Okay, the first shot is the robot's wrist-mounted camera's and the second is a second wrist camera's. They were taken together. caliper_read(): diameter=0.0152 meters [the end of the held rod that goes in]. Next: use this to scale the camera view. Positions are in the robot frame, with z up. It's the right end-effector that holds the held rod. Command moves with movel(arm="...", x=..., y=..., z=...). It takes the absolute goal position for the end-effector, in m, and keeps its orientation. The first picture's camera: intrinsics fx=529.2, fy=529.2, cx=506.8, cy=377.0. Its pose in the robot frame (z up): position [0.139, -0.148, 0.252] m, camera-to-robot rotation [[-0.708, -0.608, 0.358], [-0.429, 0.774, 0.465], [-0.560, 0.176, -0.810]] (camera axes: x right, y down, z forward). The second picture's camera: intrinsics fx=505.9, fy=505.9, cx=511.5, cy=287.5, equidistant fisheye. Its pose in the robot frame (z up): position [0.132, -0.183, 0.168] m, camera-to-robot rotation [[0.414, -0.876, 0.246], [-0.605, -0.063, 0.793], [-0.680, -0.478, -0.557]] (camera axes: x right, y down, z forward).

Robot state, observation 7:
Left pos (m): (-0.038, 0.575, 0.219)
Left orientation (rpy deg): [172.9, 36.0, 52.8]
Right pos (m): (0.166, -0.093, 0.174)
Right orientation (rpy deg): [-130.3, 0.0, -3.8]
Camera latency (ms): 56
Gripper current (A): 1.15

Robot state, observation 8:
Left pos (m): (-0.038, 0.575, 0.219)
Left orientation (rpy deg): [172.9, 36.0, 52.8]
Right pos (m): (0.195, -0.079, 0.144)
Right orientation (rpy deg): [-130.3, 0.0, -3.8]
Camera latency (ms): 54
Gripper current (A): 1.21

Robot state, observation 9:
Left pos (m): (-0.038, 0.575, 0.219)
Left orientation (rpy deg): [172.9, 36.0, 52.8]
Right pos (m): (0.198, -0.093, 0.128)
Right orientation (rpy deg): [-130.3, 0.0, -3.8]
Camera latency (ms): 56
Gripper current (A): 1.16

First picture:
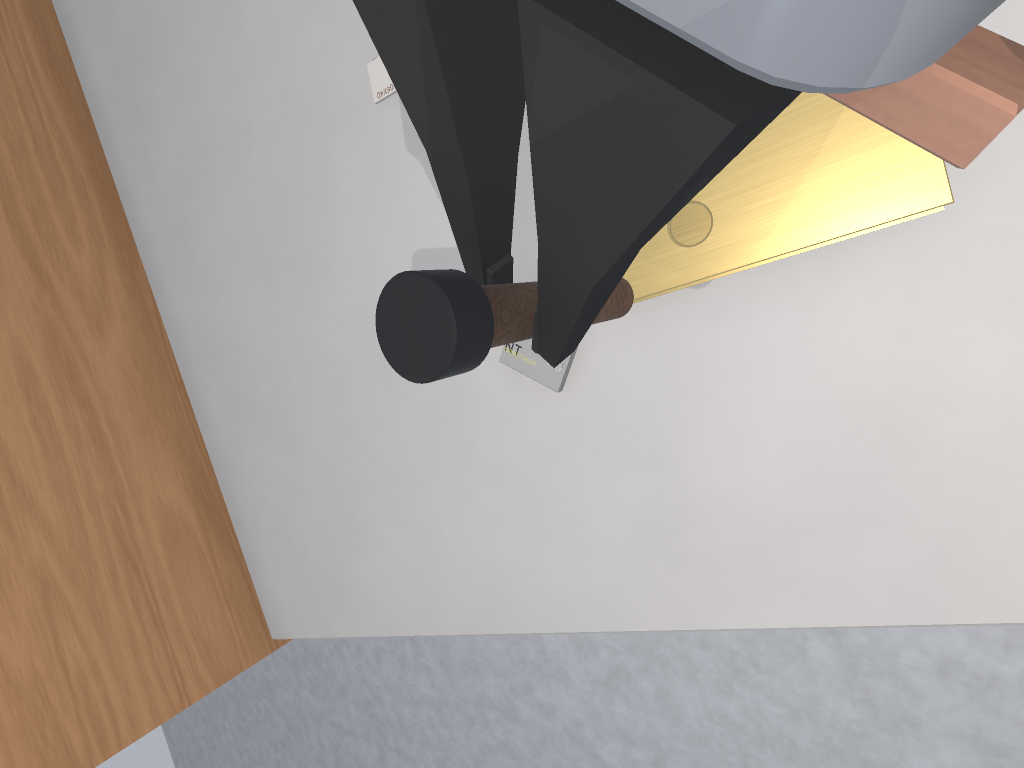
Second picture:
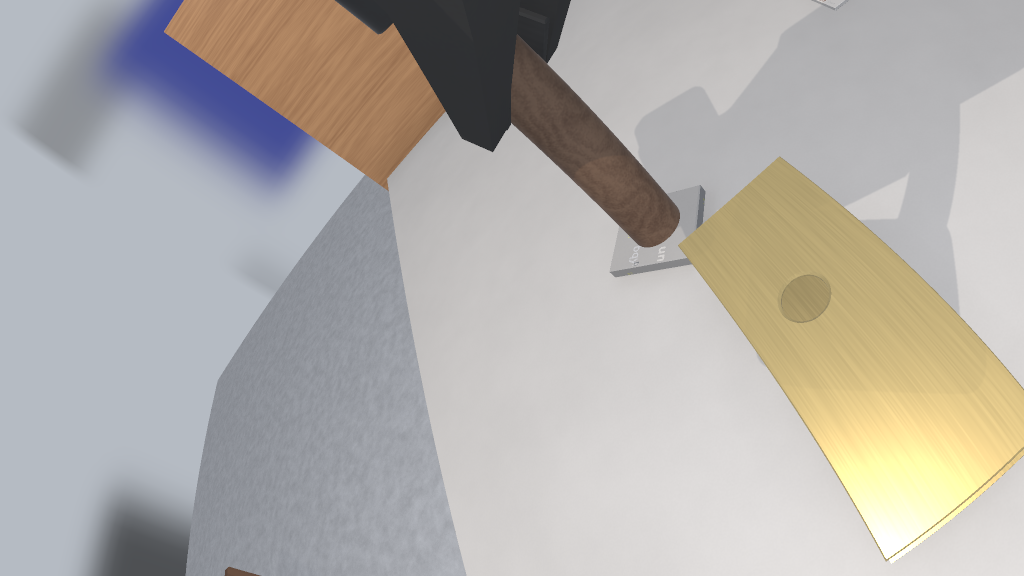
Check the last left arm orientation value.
[172.9, 36.0, 52.8]

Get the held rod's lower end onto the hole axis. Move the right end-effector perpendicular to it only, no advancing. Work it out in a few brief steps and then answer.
Now at (0.198, -0.093, 0.128)
Move by (0.003, -0.029, 0.000)
x: 0.198 + 0.003 = 0.201
y: -0.093 - 0.029 = -0.122
z: 0.128 + 0.000 = 0.128
Final answer: movel(arm="right", x=0.201, y=-0.122, z=0.128)

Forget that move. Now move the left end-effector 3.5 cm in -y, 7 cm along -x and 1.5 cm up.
movel(arm="left", x=-0.108, y=0.540, z=0.234)
